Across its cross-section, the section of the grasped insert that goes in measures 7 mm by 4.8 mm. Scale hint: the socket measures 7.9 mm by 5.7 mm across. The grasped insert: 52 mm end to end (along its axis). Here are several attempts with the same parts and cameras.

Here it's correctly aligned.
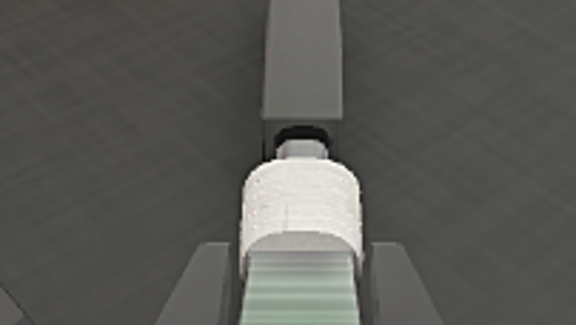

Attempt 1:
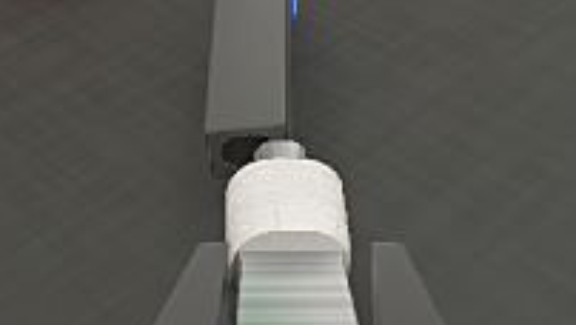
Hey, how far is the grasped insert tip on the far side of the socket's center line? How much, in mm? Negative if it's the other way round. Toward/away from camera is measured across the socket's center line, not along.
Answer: -0.6
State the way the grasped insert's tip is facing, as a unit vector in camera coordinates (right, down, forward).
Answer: [-0.07, -0.59, 0.81]

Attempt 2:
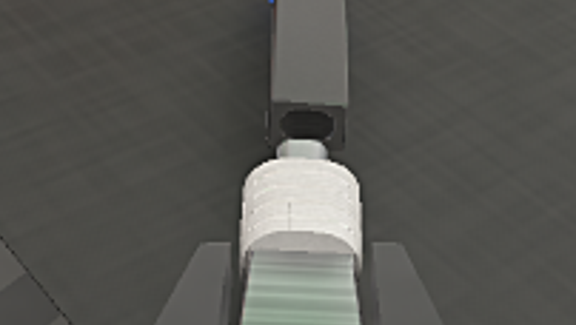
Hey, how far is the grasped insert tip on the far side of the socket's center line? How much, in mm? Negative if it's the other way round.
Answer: -1.4
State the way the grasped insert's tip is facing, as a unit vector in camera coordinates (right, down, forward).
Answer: [0.00, -0.60, 0.80]

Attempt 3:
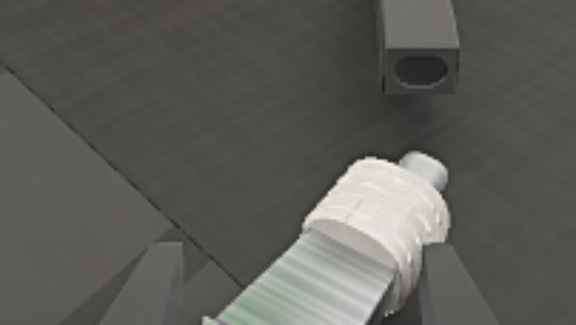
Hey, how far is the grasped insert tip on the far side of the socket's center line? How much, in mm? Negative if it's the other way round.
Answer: 1.1
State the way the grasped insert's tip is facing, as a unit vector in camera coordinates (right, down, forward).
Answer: [0.49, -0.49, 0.72]

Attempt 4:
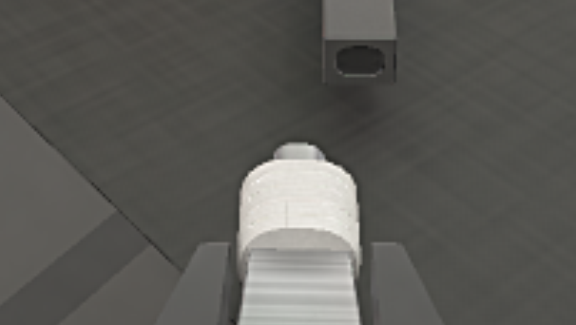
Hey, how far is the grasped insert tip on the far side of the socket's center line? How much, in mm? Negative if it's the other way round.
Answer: -1.0
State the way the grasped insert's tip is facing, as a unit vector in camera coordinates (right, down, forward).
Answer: [-0.01, -0.56, 0.83]

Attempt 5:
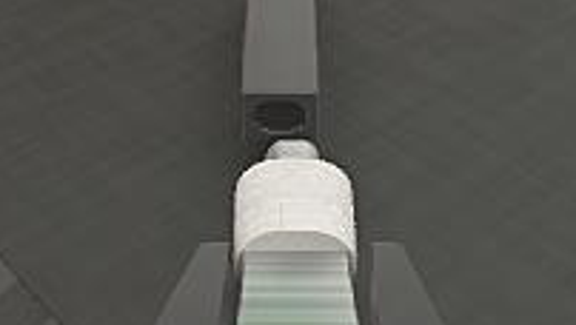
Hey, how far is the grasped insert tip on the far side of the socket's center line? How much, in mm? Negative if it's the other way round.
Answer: -2.6
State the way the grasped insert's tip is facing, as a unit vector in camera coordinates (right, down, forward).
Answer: [-0.03, -0.59, 0.81]

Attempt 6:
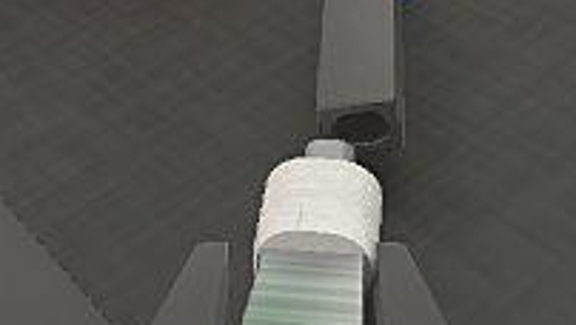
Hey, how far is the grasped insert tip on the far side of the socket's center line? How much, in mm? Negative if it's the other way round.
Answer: 0.9
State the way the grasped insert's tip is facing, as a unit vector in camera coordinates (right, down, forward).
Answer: [0.10, -0.60, 0.79]

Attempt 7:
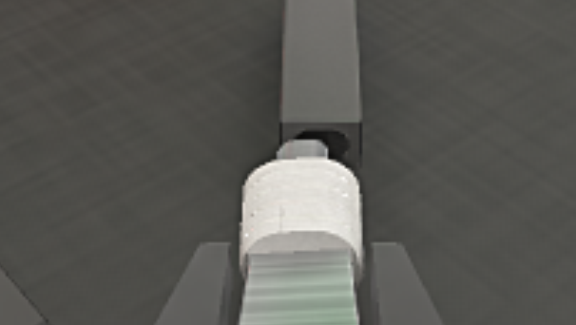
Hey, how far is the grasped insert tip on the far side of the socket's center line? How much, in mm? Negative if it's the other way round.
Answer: -0.3
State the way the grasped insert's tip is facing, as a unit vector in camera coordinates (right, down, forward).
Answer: [0.00, -0.60, 0.80]
